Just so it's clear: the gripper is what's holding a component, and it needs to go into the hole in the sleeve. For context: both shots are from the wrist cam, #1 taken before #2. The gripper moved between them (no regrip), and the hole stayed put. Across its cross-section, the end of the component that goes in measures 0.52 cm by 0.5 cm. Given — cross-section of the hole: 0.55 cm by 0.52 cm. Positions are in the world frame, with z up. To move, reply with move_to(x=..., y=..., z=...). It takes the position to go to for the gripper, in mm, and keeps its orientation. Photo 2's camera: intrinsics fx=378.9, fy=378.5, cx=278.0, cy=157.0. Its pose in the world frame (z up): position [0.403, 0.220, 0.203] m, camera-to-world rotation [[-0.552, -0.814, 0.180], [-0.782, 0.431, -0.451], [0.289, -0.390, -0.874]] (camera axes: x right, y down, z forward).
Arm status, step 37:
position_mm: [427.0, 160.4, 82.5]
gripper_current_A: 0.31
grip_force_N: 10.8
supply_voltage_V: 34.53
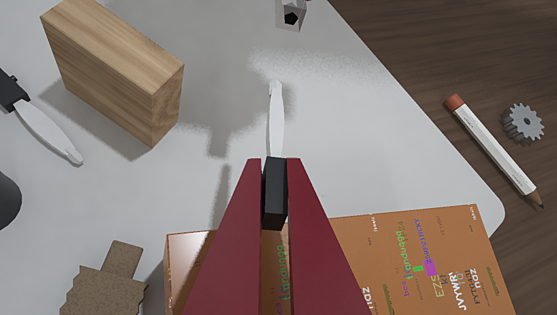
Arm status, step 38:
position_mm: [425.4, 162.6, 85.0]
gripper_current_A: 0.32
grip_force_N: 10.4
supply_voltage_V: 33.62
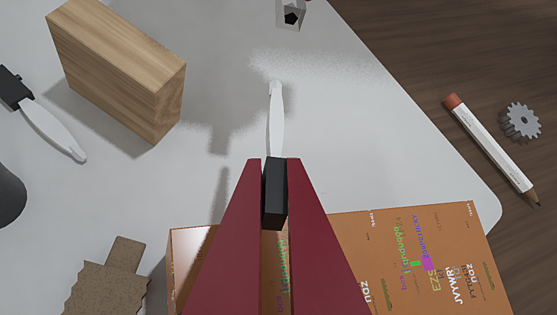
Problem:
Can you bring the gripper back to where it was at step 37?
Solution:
move_to(x=427.0, y=160.4, z=82.5)
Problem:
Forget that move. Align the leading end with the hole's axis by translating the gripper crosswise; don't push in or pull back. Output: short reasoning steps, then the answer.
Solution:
Now at [425.4, 162.6, 85.0]
Move by [6.7, -2.4, 27.3]
x: 425.4 + 6.7 = 432.1
y: 162.6 - 2.4 = 160.2
z: 85.0 + 27.3 = 112.3
So: move_to(x=432.1, y=160.2, z=112.3)
